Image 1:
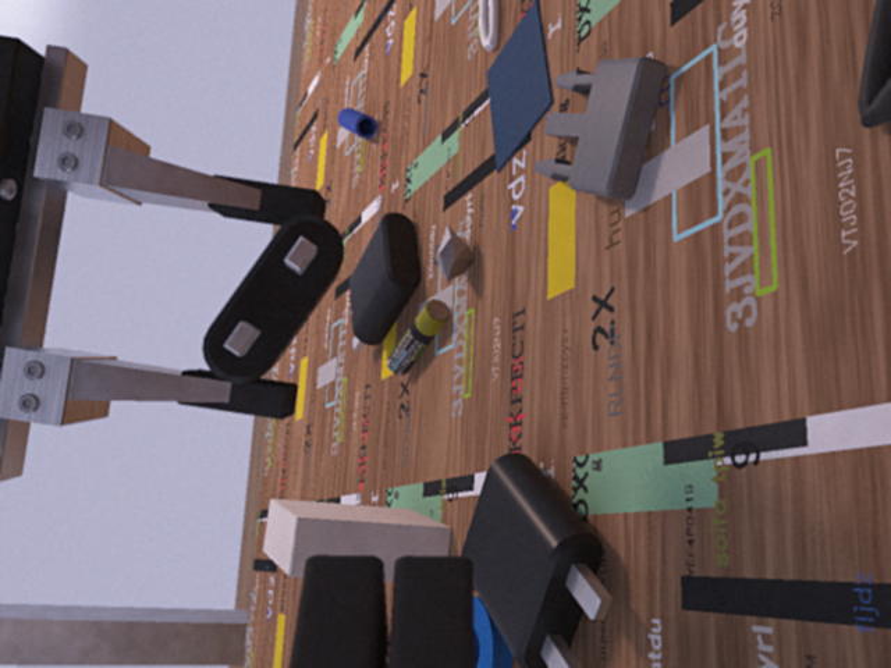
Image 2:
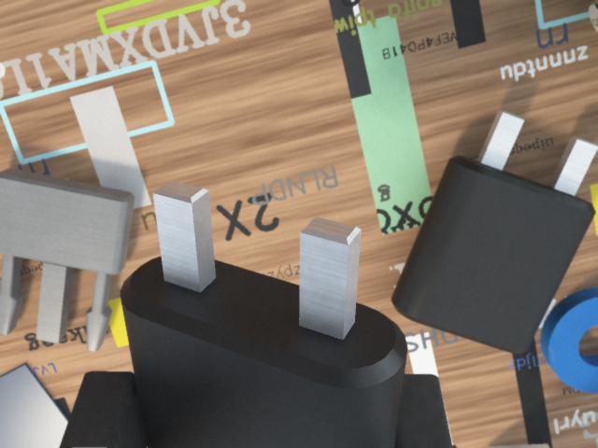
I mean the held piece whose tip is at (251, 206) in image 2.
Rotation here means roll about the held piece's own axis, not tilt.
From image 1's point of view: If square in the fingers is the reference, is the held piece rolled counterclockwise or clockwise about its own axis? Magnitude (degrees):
26° clockwise
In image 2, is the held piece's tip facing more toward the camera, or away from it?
Toward
